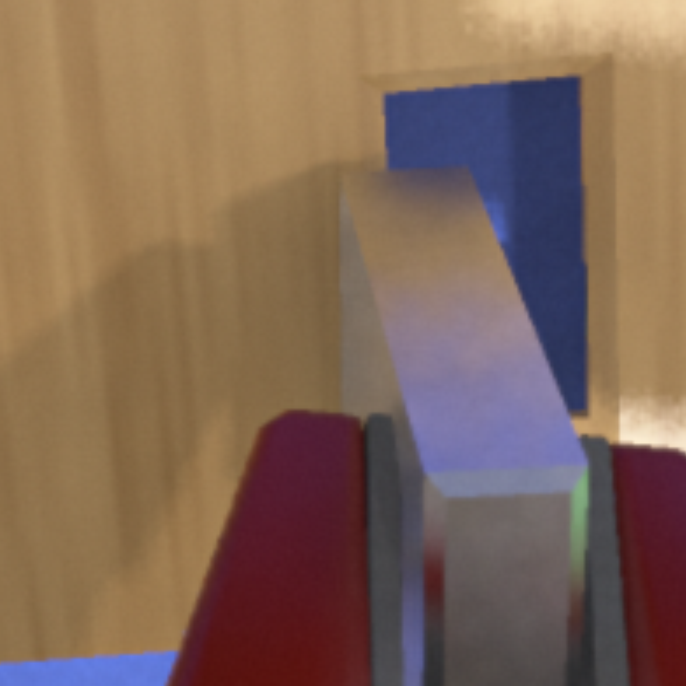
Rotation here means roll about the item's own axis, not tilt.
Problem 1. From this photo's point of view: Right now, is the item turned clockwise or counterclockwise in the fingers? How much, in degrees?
Counterclockwise, 9 deg
